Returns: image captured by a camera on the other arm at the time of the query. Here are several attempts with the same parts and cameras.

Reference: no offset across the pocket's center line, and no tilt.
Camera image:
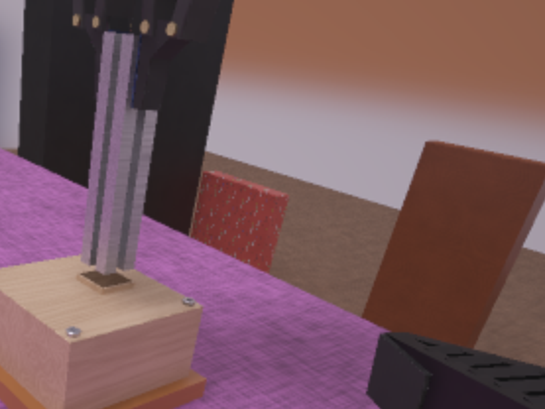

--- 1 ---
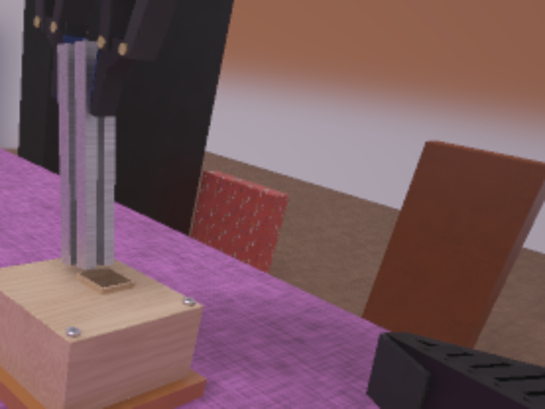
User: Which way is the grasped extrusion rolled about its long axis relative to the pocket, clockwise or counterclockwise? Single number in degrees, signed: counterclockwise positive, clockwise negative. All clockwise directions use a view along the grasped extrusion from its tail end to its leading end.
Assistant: +5

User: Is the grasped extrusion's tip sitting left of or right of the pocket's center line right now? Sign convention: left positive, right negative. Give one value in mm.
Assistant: +10.5

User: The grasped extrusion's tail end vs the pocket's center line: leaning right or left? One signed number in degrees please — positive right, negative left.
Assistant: -6

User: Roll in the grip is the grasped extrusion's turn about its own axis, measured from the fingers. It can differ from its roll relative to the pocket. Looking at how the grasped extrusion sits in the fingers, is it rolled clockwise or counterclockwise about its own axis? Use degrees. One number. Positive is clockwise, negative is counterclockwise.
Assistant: -5

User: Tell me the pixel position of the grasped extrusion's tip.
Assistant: (87, 263)

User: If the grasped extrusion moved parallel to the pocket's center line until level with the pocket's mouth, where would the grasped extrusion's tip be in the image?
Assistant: (87, 267)

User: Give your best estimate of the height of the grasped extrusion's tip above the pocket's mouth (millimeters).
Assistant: 2.4 mm

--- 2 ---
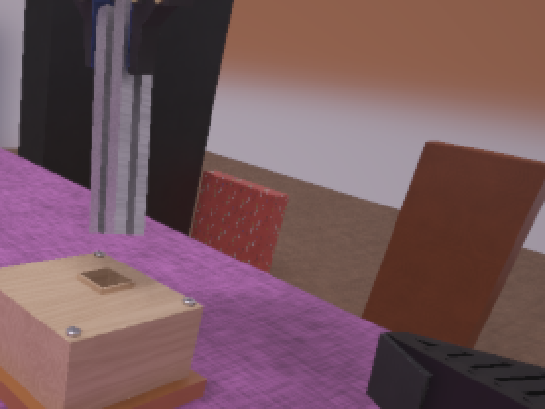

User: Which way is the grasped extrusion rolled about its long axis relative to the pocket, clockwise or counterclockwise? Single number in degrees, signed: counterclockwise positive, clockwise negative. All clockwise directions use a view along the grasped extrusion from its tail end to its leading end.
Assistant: 0

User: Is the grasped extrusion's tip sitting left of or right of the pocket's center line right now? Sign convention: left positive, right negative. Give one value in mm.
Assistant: -2.5

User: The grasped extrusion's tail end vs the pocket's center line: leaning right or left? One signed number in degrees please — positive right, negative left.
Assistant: -5

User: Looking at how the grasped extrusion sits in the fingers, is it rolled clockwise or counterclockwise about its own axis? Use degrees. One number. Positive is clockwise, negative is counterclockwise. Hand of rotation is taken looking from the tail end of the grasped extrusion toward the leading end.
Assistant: +1

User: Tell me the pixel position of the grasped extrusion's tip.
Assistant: (116, 234)

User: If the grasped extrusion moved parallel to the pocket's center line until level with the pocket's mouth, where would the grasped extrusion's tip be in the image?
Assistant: (110, 276)

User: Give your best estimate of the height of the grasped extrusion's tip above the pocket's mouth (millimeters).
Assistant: 23.4 mm

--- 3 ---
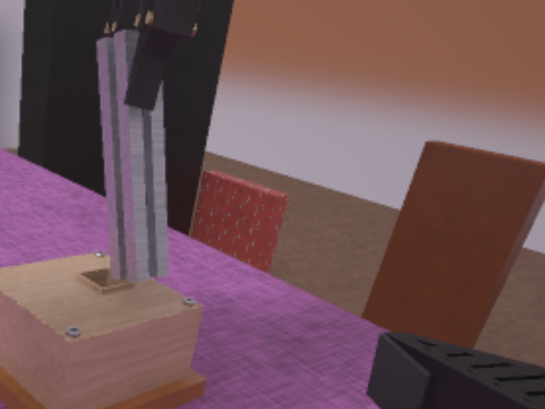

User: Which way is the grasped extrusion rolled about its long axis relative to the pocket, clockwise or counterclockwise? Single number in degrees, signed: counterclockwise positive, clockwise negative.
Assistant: -2

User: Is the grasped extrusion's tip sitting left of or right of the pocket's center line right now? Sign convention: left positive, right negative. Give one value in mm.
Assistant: -17.1

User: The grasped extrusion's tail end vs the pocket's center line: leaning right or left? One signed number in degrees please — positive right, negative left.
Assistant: -11

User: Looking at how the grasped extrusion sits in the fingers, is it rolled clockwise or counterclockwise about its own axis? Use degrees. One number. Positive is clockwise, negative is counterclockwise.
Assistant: -25

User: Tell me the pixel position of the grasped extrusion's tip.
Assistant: (139, 277)

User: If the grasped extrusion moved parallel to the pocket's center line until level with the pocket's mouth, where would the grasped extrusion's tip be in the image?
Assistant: (136, 296)

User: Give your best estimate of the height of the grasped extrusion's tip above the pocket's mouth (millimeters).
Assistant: 10.4 mm

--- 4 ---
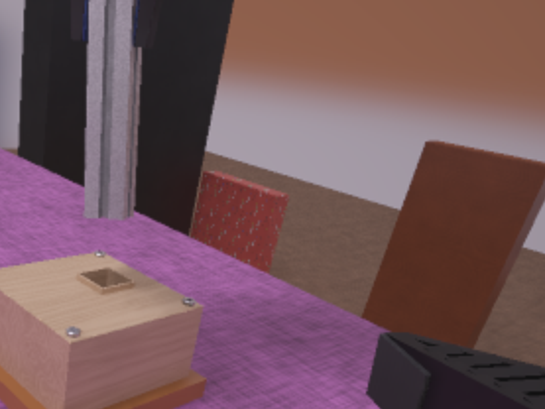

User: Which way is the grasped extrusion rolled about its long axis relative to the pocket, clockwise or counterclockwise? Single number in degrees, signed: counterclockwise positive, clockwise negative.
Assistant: +33

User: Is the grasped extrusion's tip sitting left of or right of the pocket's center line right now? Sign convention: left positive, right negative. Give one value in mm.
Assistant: +2.0

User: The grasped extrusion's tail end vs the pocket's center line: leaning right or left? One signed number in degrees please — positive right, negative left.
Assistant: -5

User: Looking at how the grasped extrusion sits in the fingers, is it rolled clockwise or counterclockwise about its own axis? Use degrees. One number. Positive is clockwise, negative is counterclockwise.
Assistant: +1

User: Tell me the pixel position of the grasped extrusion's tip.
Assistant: (109, 217)

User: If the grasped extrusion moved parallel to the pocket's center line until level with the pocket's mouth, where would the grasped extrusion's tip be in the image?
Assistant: (102, 276)

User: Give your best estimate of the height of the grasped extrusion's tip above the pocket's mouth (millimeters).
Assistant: 32.3 mm

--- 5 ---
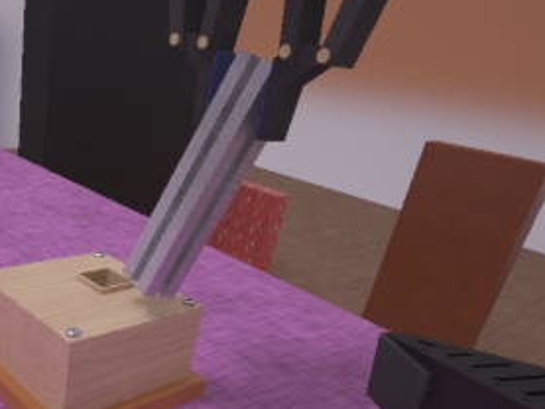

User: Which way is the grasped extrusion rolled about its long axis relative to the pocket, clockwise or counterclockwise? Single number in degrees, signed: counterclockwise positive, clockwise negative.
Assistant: -6

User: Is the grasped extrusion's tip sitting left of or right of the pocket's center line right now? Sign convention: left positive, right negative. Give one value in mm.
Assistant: -21.3

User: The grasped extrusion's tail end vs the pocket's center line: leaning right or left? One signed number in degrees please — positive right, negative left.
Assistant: +19

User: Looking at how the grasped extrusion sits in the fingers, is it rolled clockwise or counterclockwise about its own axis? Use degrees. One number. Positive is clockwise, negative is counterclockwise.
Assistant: +8

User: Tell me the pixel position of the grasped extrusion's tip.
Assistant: (147, 285)

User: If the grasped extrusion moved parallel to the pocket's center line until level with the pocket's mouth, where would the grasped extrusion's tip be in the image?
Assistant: (144, 300)

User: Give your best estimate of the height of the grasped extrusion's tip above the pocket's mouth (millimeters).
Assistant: 8.0 mm

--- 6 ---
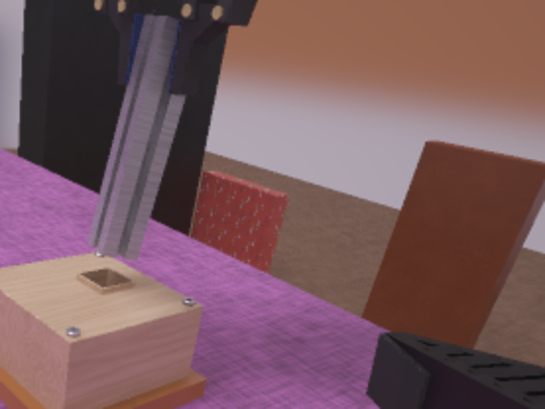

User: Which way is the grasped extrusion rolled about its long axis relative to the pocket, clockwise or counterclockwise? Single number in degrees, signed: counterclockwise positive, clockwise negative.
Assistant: -16

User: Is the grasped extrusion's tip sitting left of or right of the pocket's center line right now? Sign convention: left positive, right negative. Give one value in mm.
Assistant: -1.5

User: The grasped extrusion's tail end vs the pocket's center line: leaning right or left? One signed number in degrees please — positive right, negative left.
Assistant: +8

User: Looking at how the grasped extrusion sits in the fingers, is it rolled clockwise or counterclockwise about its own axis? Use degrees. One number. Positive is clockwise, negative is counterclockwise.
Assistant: +21

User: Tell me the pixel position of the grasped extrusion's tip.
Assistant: (111, 251)

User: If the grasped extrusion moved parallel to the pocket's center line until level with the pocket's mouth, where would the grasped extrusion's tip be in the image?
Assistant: (108, 278)

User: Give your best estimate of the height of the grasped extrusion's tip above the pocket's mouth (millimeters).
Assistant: 15.2 mm

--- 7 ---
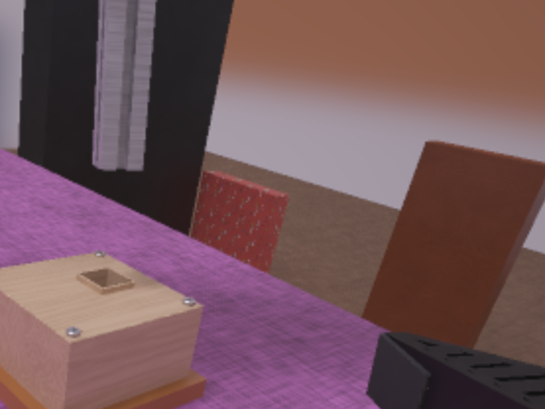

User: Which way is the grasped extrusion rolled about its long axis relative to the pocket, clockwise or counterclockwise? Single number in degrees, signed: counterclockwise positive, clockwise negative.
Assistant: -27

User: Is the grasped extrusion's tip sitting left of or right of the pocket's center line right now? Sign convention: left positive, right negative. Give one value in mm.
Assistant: +1.3

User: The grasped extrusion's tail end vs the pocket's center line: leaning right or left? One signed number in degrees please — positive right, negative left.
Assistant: -4

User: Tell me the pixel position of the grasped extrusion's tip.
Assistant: (116, 167)

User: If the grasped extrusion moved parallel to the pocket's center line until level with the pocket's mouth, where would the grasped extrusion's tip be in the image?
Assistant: (103, 277)

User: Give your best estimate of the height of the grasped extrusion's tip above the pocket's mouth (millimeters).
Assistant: 57.5 mm
